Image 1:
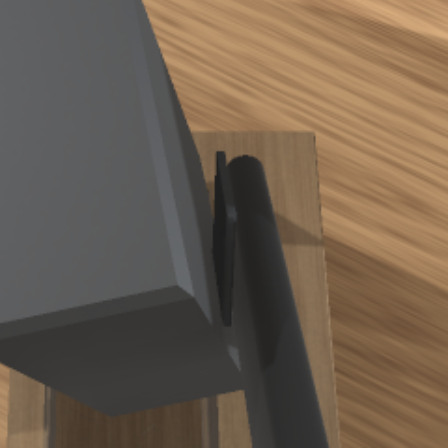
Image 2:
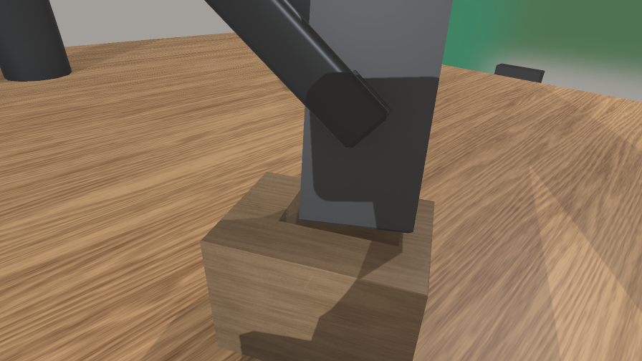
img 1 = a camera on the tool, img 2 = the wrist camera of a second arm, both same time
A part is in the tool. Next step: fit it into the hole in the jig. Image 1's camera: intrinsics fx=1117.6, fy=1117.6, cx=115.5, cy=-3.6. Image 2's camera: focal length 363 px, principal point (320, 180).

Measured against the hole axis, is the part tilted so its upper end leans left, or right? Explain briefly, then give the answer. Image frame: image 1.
Tip at (158, 283)
50 mm back along its center line: (100, 204)
If it were straight, that would be at (172, 197)
The difference has a component of 71.6 px left
At about 8.16 px/mm, that's 71.6 / 8.16 = 8.8 mm
Its upper end leans asin(8.8 / 50) = 10° that way, so its tip points right
Answer: Left
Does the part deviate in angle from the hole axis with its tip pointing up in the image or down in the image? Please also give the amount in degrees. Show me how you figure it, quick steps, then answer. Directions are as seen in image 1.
Tip at (158, 283)
50 mm back along its center line: (100, 204)
If it were straight, that would be at (172, 197)
The difference has a component of 5.3 px down in the image
At about 7.98 px/mm, that's 5.3 / 7.98 = 0.7 mm
Its upper end leans asin(0.7 / 50) = 1° that way, so its tip points up in the image
Answer: Up, 1 deg
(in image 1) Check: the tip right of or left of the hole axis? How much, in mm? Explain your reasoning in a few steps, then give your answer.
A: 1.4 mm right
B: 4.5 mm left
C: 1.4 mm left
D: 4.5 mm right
Tip at (158, 283), hole at (130, 317)
Gap along the axis ≈ 2.7 mm
Pushed straight in, it lands at (157, 286)
Its miss has a component of 27.6 px right
Scale that way ≈ 6.11 px/mm
Offset = 27.6 / 6.11 = 4.5 mm
Answer: D
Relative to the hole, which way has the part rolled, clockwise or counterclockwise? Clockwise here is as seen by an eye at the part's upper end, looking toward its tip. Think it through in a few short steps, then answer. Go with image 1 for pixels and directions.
Across its tip, its midline runs from (99, 296) to (217, 270)
Matched to the hole, that would run from (98, 285) to (218, 281)
So it's rolled about 10° counterclockwise
Answer: Counterclockwise
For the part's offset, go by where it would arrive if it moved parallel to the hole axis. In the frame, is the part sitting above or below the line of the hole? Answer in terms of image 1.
Above
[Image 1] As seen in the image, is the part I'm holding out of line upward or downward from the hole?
upward
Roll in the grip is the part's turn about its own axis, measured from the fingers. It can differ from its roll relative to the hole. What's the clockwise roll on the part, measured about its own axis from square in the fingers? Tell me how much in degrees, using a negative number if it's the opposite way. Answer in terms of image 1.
-10
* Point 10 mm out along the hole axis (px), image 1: (131, 305)
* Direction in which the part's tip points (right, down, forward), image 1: [0.18, 0.42, 0.89]
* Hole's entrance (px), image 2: (345, 211)
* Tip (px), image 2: (355, 214)
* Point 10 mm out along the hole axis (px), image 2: (346, 188)
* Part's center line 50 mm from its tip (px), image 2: (371, 69)
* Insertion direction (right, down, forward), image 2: [-0.03, 0.87, 0.49]
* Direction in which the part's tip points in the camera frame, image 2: [-0.07, 0.94, 0.33]
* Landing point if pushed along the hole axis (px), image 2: (355, 221)
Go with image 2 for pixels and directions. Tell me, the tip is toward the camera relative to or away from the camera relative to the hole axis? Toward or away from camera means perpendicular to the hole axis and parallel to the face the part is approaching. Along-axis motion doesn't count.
Toward
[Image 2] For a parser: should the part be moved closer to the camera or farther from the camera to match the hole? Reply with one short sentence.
It should be moved farther from the camera.
